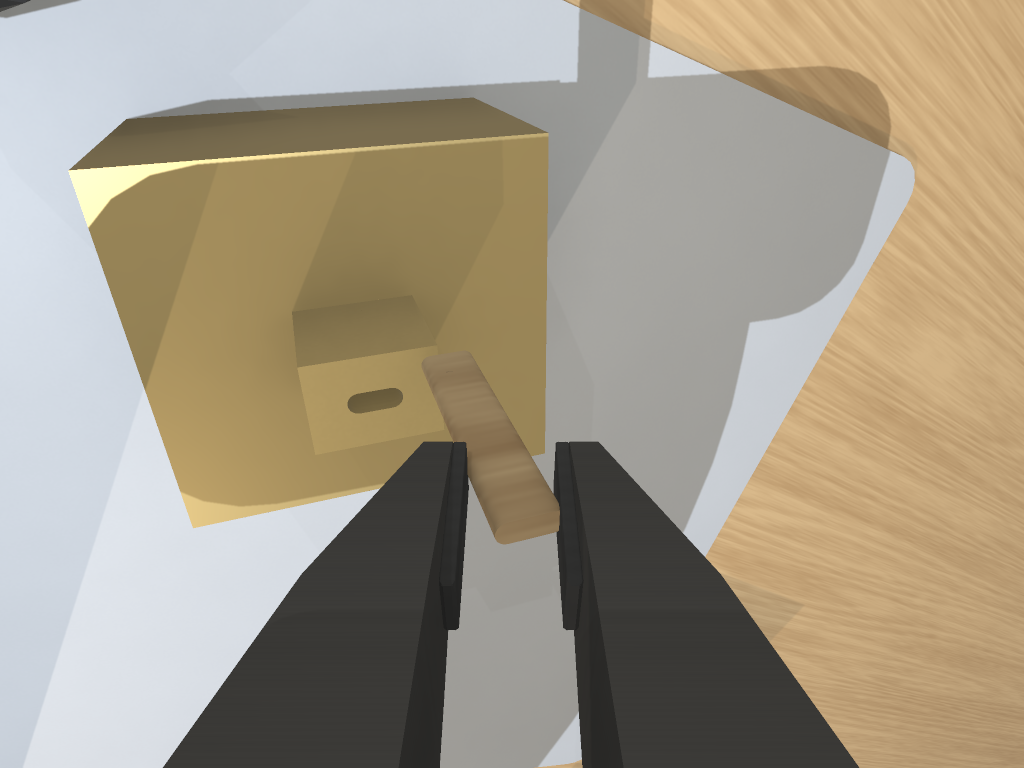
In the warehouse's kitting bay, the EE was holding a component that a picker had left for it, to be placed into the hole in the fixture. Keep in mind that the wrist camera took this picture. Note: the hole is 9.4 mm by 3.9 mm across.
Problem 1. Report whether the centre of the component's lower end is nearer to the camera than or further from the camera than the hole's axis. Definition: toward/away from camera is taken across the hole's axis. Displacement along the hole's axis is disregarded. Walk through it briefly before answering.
Leading end at (447, 362), hole at (375, 400)
Gap along the axis ≈ 2.4 mm
Pushed straight in, it lands at (443, 355)
Its miss has a component of 18.1 px nearer to the camera
Scale that way ≈ 5.1 px/mm
Offset = 18.1 / 5.1 = 3.5 mm
=> nearer
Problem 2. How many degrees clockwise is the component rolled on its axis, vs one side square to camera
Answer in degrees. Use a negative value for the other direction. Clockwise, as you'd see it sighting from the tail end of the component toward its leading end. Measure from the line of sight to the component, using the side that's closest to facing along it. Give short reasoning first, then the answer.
Across its leading end, its midline runs from (421, 366) to (472, 357)
Square to the camera, that would run from (423, 373) to (470, 350)
So it's rolled about 20° clockwise
=> 20
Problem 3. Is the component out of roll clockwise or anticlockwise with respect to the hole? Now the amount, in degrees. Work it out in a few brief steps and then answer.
Across its leading end, its midline runs from (421, 366) to (472, 357)
Matched to the hole, that would run from (421, 366) to (472, 357)
So it's rolled about 0°
=> 0°
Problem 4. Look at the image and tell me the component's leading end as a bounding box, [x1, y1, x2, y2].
[421, 350, 472, 373]
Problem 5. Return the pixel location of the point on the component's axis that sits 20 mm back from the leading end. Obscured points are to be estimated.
(479, 426)
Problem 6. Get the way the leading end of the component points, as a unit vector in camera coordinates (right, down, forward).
[-0.31, -0.48, 0.82]
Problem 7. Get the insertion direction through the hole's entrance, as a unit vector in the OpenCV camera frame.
[-0.31, -0.48, 0.82]
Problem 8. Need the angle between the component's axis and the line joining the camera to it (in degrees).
31
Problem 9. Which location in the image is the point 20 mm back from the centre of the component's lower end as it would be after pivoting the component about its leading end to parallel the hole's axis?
(479, 426)
